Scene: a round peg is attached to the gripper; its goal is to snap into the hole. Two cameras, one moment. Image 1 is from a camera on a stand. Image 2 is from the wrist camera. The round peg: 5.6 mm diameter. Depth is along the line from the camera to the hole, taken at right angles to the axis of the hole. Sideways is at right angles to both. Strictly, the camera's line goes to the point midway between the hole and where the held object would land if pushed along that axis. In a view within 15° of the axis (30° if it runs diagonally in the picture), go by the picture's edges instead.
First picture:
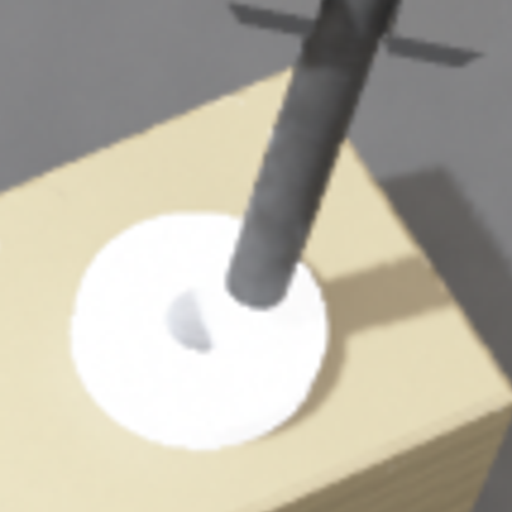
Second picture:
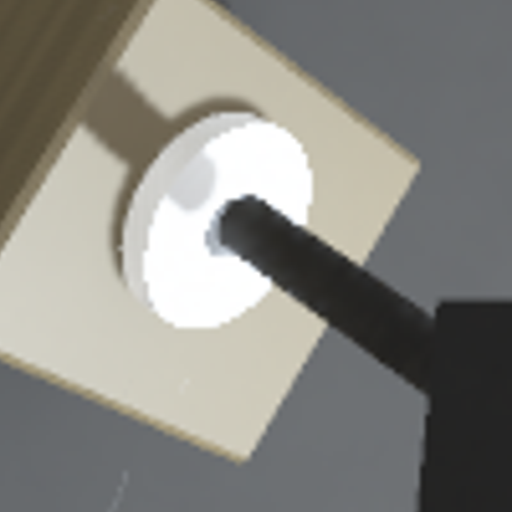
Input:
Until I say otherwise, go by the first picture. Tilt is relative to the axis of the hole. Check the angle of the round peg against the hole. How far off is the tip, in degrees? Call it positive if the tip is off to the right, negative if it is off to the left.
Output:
-2°
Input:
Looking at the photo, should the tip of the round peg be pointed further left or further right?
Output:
It should be pointed further right.
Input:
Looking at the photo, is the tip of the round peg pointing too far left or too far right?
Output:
It's pointing too far left.
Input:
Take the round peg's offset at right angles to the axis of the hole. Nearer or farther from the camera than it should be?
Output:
farther
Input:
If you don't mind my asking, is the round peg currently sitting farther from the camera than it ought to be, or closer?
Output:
farther
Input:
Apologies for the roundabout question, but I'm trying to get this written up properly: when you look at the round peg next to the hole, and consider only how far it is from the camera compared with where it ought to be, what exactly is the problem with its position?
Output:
It's too far from the camera
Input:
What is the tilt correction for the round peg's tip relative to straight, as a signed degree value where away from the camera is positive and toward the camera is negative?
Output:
+8°
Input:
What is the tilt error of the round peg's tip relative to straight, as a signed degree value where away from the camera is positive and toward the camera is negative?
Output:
-8°
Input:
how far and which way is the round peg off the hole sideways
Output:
3.4 mm right
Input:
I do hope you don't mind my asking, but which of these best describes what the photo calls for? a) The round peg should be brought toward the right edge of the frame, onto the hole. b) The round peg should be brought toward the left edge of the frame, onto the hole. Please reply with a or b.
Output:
b
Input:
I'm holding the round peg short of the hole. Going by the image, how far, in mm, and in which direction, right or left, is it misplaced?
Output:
3.4 mm, right
